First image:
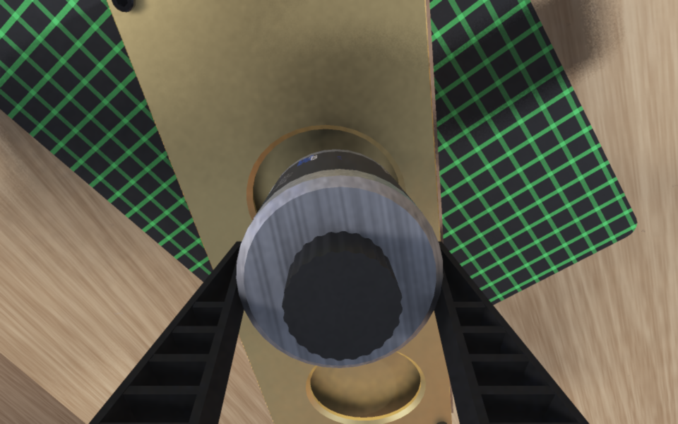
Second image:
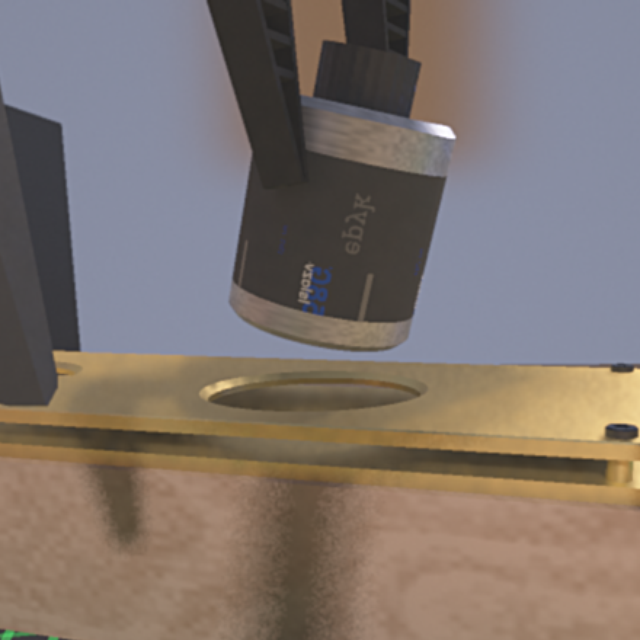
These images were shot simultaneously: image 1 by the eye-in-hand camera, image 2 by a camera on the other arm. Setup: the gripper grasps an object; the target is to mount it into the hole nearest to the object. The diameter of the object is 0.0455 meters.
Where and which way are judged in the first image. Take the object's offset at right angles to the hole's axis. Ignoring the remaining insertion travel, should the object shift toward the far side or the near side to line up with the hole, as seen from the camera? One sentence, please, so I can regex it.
It should shift toward the far side.

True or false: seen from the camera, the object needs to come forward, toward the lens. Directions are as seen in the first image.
False

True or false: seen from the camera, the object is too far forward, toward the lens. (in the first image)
True

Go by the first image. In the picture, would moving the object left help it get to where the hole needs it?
Yes

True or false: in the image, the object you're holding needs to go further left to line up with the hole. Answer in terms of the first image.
True

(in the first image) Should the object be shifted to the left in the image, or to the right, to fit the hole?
It should be shifted to the left.

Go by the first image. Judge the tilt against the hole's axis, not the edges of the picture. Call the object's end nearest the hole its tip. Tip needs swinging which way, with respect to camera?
Toward the camera.

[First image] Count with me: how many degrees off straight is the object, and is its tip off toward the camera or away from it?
15 degrees, away from the camera.

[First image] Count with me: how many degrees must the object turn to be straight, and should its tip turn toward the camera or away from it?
15 degrees, toward the camera.
